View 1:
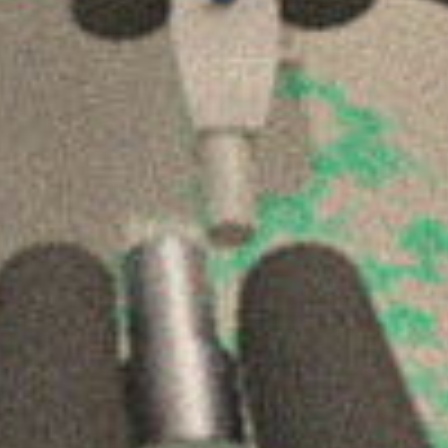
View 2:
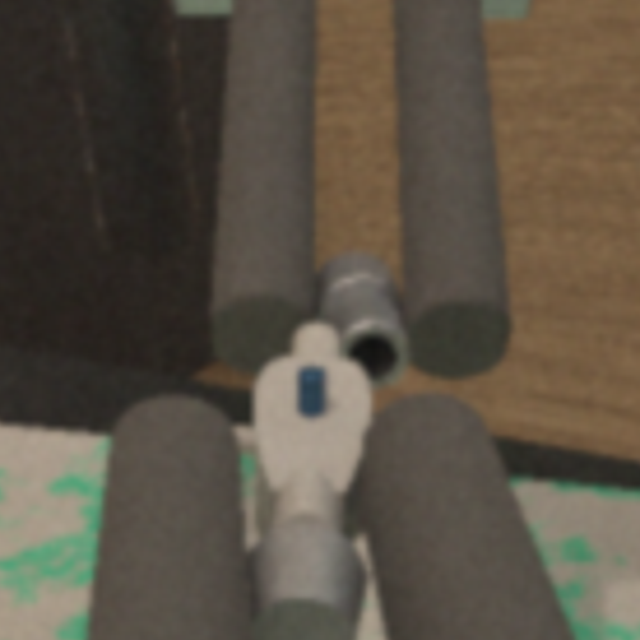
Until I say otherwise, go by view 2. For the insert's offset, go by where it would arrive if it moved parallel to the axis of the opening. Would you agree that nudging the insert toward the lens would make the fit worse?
Yes

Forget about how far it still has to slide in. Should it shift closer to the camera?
No

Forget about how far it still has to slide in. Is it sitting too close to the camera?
Yes

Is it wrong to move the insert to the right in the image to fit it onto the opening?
No

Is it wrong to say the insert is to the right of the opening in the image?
Yes

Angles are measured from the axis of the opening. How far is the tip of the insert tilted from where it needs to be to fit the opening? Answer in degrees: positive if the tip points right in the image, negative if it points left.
+6°

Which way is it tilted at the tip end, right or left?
right

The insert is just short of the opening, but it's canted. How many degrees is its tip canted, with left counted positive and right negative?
-6°
